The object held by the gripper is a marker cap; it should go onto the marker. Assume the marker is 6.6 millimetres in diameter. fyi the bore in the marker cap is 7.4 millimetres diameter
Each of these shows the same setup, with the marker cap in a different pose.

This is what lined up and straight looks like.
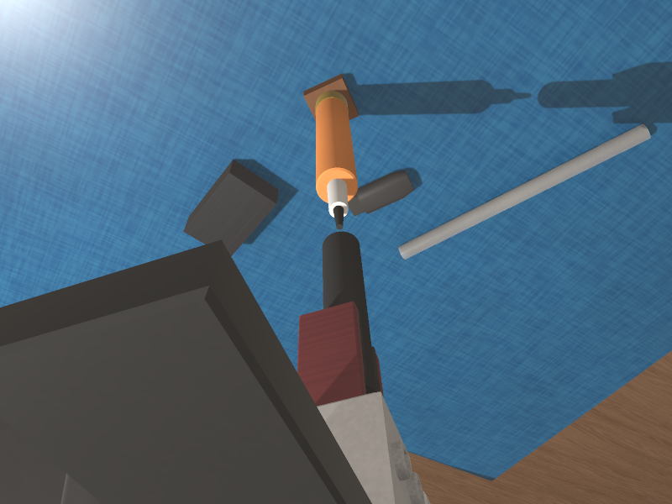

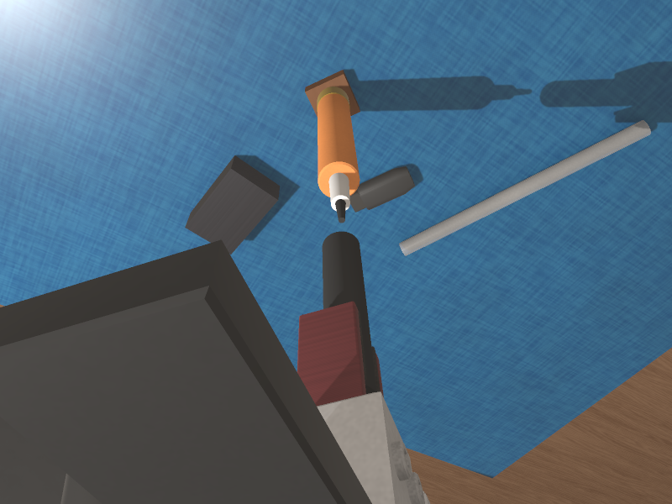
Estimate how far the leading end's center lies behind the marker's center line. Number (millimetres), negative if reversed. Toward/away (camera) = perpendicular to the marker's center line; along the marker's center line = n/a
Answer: 1

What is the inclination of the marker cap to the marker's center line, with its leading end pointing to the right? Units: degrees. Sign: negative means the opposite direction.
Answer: 0

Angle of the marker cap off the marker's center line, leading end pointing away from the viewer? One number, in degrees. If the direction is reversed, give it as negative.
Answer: 0
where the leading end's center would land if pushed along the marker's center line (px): (339, 223)

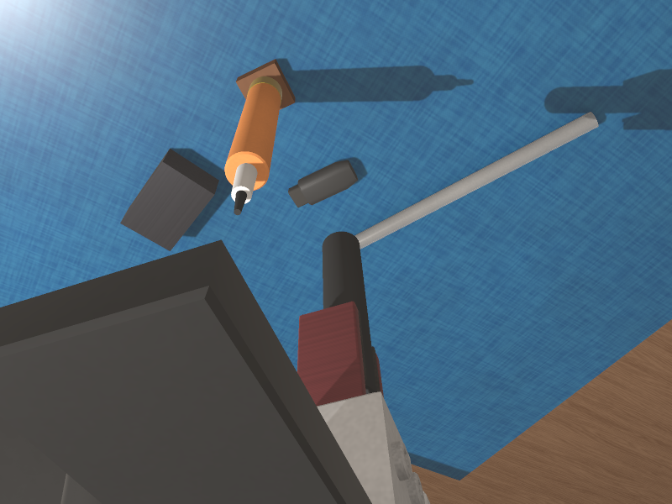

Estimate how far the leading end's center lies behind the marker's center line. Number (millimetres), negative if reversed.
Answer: 4

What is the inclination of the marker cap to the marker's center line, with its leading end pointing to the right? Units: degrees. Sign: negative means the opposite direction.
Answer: 0

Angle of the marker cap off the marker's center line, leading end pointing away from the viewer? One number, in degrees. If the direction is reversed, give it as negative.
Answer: 0
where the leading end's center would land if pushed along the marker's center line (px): (340, 232)

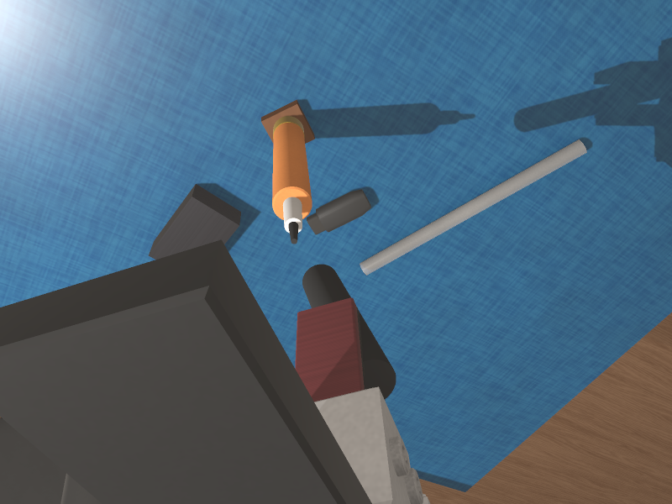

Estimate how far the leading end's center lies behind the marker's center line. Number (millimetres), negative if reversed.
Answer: 3

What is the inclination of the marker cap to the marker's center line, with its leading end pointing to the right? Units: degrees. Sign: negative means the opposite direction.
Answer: -8

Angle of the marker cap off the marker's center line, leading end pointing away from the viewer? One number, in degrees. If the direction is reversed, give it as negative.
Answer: 13
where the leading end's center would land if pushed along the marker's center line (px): (316, 247)

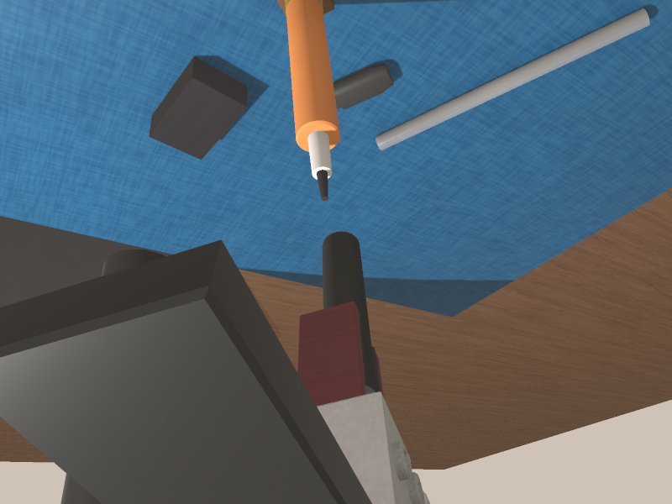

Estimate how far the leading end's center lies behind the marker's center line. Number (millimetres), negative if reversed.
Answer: 3

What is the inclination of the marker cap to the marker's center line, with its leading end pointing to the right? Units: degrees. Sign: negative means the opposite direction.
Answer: 2

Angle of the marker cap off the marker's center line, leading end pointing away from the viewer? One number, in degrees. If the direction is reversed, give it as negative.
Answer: 22
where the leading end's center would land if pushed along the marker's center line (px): (335, 204)
